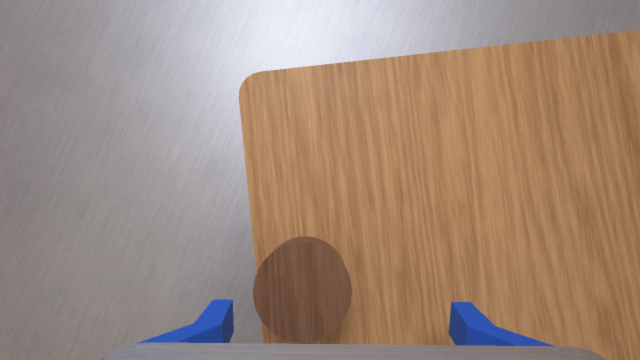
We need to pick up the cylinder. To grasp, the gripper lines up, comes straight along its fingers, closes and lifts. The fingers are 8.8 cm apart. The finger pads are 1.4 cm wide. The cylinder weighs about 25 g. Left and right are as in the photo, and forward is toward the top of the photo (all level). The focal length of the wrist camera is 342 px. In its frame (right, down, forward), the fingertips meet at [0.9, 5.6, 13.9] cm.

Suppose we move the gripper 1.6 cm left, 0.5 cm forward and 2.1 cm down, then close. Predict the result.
It's held firmly, and lifts cleanly.

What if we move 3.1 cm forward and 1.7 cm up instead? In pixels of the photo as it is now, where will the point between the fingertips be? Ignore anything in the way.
[344, 245]

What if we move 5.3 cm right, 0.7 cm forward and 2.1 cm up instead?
[497, 314]
